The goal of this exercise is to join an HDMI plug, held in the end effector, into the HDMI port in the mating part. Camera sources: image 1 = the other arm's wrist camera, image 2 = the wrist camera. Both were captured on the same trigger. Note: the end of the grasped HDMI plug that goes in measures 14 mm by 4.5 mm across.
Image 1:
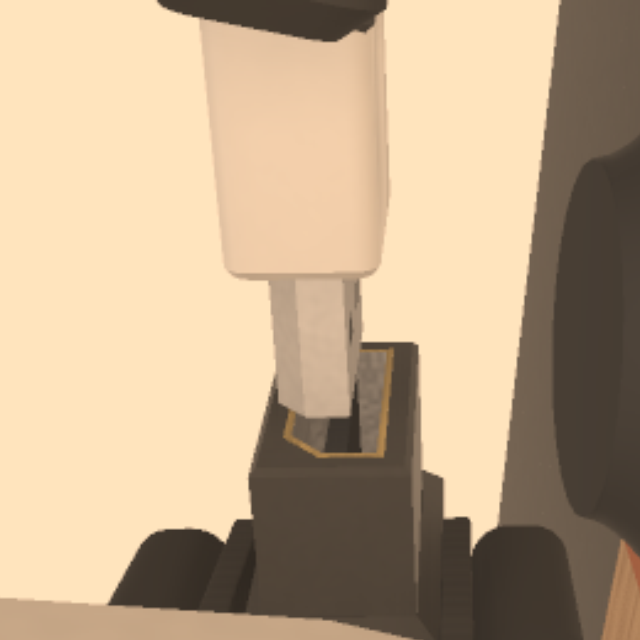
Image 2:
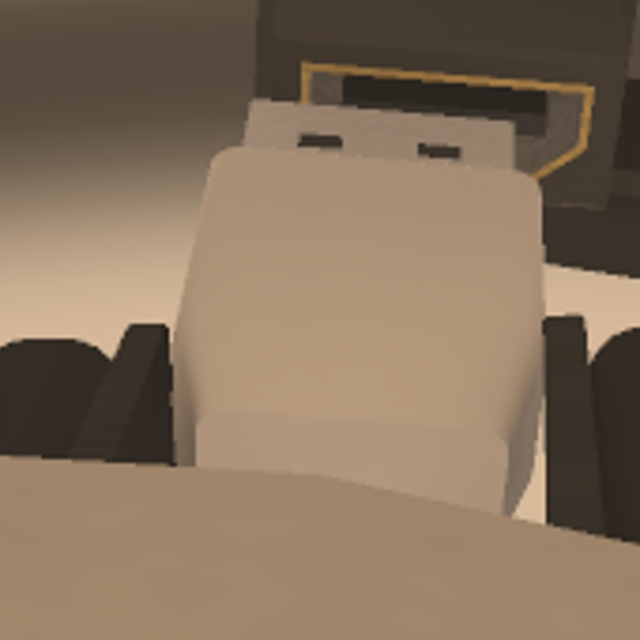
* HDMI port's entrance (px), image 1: [340, 399]
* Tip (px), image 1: [322, 374]
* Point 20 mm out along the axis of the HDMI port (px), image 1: [320, 65]
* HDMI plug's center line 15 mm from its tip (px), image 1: [306, 136]
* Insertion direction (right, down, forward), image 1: [0.01, 0.84, 0.54]
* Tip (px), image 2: [380, 145]
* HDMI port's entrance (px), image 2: [444, 125]
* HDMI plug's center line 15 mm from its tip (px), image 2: [367, 293]
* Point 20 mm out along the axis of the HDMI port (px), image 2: [442, 329]
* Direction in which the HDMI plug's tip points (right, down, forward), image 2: [-0.01, -0.58, 0.82]
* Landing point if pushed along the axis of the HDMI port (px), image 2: [380, 143]
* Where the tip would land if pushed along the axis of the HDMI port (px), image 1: [322, 377]

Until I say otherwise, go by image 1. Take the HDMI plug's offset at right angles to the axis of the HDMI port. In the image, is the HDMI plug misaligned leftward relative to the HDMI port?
Yes

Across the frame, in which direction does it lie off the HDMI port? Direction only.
left

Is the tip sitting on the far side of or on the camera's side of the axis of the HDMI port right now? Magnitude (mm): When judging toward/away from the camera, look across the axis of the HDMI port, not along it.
3.5 mm to the far side

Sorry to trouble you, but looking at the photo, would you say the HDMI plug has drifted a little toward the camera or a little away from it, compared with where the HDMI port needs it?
away

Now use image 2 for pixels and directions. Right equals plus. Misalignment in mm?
-3.4 mm
